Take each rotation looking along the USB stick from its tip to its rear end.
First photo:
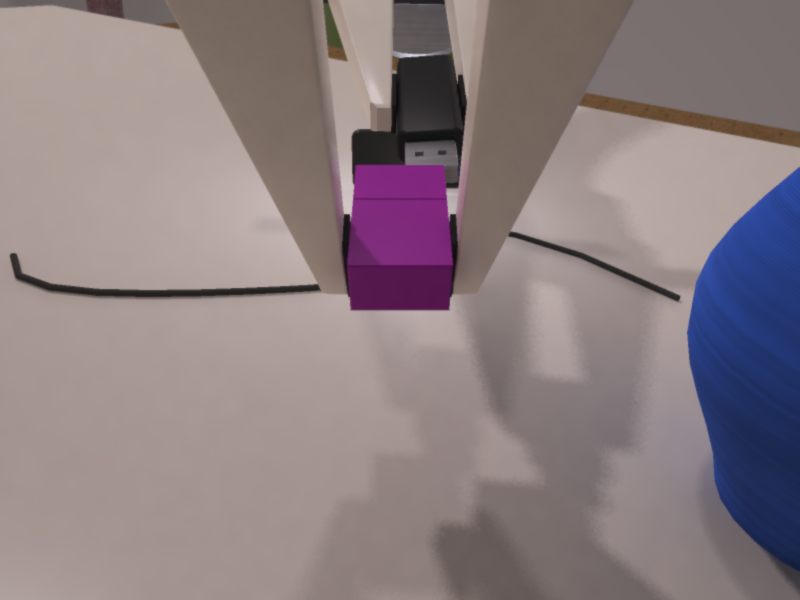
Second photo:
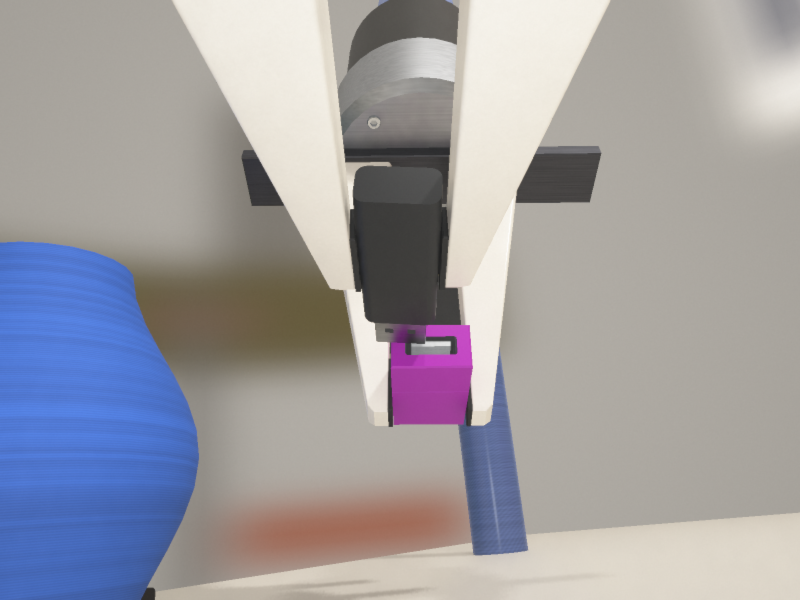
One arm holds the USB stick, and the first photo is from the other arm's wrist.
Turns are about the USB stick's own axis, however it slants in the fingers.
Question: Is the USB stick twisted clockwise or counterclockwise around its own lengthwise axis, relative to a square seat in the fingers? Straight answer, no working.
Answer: Counterclockwise
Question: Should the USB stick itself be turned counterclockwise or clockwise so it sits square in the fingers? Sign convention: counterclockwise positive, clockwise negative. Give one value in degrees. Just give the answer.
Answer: -5
